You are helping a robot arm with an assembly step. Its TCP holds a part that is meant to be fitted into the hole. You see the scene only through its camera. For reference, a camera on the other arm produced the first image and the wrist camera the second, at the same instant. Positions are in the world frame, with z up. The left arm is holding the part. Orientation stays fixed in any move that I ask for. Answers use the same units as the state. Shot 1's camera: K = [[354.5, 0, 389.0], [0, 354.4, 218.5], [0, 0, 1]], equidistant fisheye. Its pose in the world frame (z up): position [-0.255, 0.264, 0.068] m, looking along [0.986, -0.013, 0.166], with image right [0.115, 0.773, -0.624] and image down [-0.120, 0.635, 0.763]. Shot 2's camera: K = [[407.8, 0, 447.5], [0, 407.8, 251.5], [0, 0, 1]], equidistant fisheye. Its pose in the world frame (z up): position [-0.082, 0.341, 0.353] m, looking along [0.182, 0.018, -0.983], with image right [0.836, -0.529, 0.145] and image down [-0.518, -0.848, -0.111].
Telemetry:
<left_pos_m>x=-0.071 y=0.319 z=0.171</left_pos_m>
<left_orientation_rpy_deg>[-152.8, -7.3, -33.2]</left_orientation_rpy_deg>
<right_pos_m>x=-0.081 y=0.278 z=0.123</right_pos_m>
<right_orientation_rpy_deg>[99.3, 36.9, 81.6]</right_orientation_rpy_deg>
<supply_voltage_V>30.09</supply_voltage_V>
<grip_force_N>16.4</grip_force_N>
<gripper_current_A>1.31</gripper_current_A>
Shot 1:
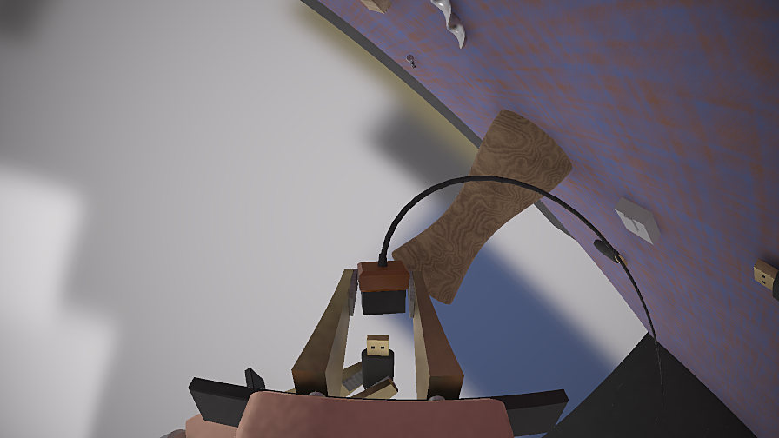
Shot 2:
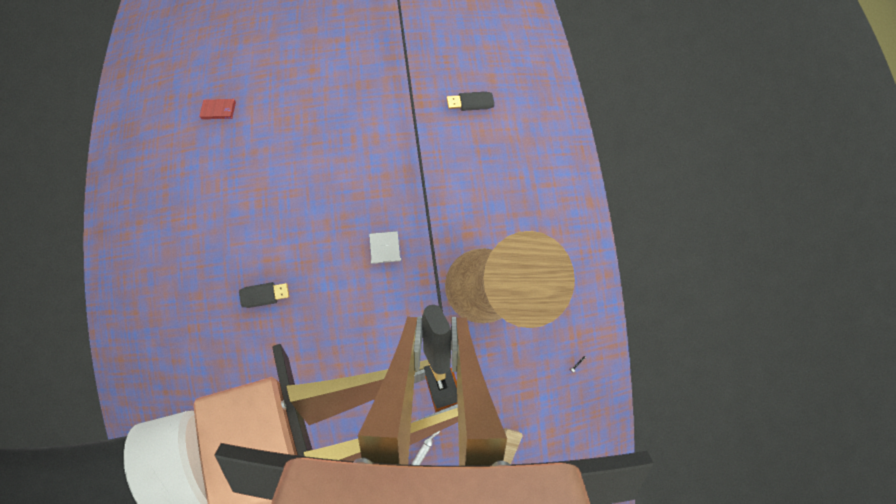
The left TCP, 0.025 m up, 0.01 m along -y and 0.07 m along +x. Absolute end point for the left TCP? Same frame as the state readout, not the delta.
x=-0.001 y=0.309 z=0.196
